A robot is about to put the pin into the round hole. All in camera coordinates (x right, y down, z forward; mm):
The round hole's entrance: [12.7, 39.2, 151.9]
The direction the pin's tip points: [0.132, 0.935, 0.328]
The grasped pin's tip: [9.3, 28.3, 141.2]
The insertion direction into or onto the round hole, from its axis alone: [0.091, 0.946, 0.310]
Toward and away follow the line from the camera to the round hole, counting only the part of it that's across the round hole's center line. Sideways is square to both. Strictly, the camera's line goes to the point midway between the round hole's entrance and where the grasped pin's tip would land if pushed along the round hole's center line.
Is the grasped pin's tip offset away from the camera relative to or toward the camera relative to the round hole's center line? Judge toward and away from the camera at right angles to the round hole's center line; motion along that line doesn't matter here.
toward
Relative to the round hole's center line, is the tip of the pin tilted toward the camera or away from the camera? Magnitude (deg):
1 degree away
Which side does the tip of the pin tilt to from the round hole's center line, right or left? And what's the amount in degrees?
2 degrees right
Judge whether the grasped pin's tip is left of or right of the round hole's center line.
left
